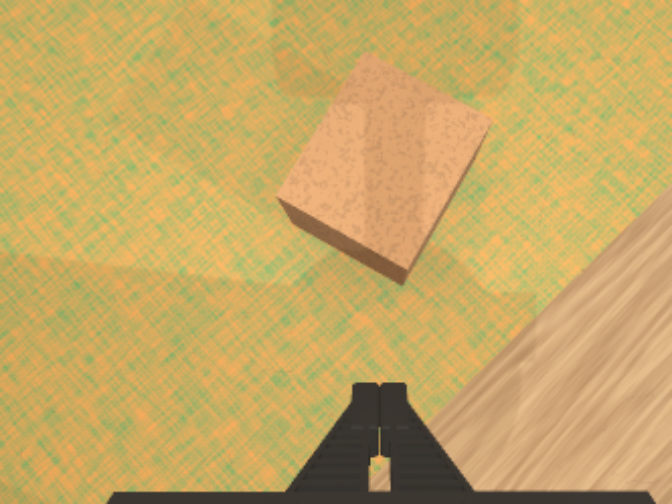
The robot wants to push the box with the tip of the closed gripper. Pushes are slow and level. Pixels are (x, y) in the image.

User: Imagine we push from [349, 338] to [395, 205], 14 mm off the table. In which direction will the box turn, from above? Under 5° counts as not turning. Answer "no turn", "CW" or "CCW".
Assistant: CCW
